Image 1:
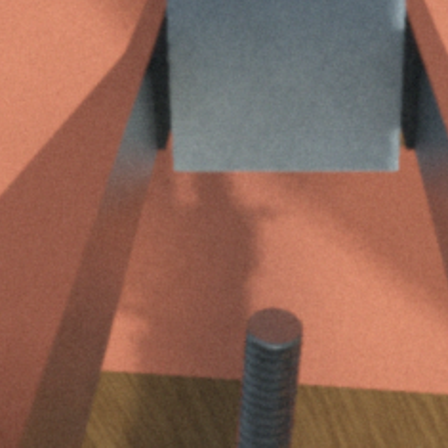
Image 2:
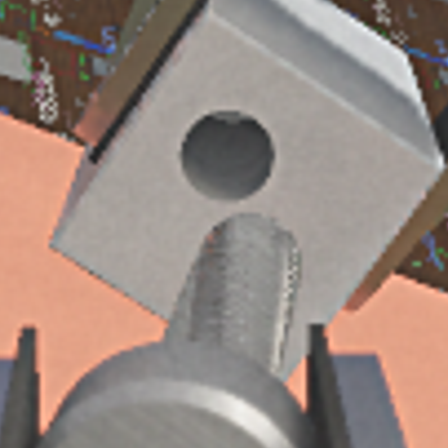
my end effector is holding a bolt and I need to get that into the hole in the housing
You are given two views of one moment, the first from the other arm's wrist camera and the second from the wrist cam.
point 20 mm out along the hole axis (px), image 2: (223, 205)
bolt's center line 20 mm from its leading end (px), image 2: (231, 320)
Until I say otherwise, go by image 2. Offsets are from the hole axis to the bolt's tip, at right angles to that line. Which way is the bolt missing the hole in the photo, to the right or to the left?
It's missing it to the right.
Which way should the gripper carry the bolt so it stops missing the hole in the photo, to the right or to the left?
It should carry it to the left.
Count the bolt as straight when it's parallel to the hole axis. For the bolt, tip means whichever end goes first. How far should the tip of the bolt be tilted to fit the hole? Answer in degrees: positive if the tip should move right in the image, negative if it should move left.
-4°
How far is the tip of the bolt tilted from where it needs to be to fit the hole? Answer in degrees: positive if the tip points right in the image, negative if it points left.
+4°
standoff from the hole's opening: 34.6 mm
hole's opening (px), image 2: (227, 156)
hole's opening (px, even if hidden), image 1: (254, 135)
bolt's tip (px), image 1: (275, 325)
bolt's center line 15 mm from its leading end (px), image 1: (268, 398)
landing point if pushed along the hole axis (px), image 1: (274, 136)
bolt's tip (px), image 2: (250, 261)
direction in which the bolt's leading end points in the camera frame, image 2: [0.15, -0.30, 0.94]
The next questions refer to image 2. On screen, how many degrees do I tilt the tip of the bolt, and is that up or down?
3°, up
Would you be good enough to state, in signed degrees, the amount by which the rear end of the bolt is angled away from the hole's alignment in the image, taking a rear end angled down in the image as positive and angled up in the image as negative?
-3°
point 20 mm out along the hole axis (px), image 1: (255, 247)
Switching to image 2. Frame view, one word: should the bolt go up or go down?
up
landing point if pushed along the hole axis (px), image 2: (253, 169)
